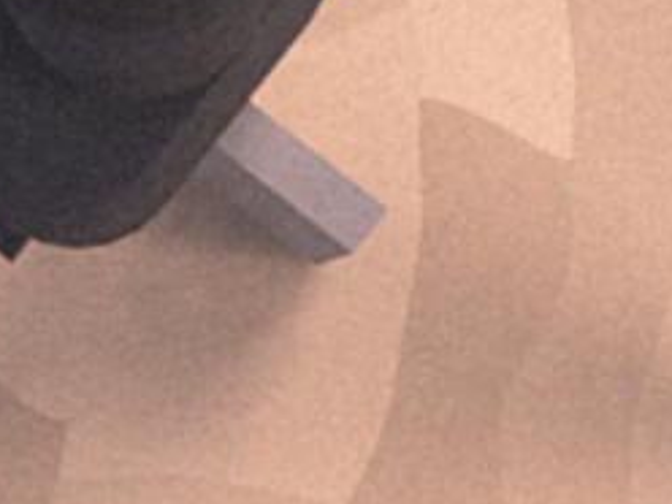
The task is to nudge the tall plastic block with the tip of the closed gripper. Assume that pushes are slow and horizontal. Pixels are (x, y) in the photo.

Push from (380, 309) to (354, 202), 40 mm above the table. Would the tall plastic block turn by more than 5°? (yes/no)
yes
